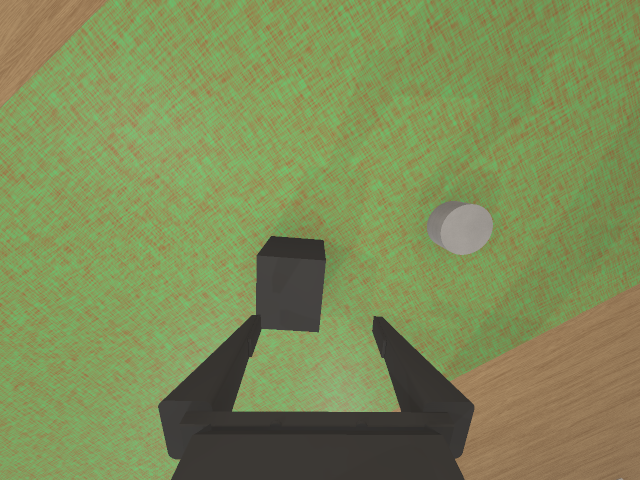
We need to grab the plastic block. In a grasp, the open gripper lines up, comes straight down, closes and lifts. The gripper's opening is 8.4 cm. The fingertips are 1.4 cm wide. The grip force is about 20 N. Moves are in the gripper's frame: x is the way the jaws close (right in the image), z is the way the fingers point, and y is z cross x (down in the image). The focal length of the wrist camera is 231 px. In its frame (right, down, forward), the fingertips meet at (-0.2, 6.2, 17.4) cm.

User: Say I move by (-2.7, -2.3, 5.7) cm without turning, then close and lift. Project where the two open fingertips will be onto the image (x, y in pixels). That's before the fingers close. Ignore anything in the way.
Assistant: (245, 264) and (332, 266)

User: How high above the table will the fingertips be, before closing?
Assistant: 2.0 cm

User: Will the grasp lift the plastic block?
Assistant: Yes

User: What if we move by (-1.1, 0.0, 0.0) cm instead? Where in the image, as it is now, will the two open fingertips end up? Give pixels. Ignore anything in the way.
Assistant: (246, 321) and (358, 323)

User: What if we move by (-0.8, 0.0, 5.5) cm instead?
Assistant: (266, 287) and (351, 289)
